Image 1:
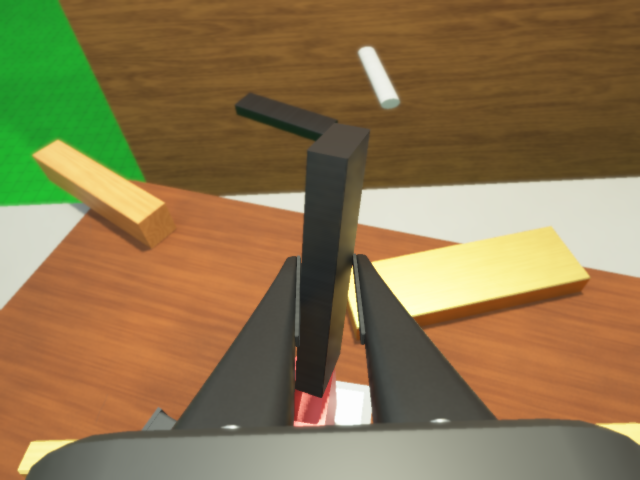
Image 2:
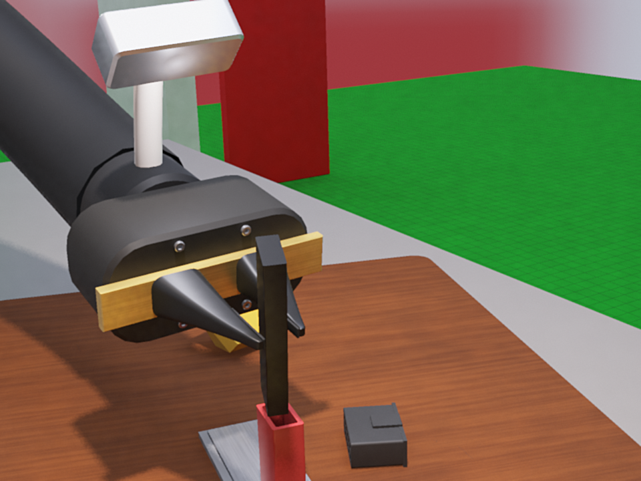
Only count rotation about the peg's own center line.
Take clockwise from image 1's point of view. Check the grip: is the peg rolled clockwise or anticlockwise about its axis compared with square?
clockwise

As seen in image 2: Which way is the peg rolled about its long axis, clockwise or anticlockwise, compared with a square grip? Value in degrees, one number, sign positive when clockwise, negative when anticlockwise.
20.3
